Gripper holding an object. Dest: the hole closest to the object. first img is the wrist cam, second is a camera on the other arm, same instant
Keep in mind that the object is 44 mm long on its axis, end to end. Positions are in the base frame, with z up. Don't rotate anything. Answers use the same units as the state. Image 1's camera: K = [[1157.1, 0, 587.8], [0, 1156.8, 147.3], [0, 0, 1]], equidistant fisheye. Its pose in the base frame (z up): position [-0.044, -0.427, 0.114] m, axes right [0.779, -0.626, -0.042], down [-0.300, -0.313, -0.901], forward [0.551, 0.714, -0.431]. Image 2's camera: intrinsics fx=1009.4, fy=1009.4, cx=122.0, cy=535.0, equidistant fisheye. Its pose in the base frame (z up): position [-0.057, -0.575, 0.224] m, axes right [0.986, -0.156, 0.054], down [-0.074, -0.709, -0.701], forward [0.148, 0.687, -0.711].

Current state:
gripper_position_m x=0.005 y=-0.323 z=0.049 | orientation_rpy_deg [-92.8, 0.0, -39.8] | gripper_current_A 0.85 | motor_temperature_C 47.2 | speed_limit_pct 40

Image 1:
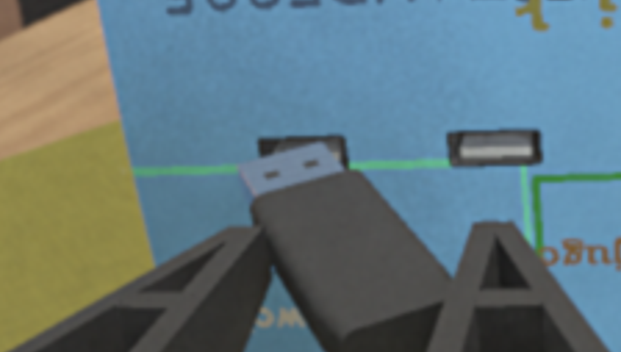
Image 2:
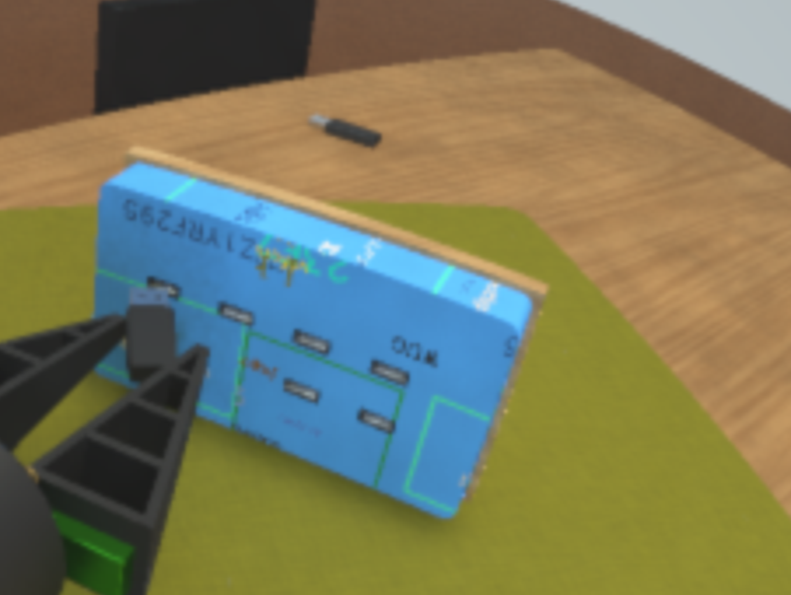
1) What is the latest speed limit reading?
40%
